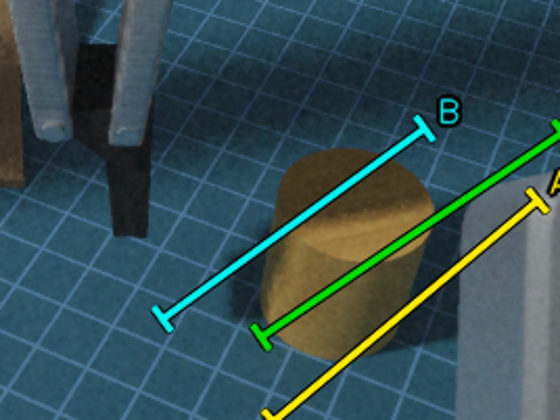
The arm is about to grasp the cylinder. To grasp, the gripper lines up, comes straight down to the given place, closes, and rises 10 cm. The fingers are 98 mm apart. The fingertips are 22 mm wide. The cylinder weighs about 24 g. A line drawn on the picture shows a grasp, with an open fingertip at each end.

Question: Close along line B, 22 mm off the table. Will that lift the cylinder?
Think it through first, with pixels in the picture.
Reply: Open fingertips: [162, 319] and [424, 128]
Way in: clear.
The fingers overlap it by 16 mm from their tips.
Width at the pads: 35 mm
Once gripped, the pads press on it about 10° from head-on.
Weight: about 24 g
Center of mass: [341, 254], 11 mm horizontally from the middle of where it's gripped
The pads can hold that.
Answer: Yes
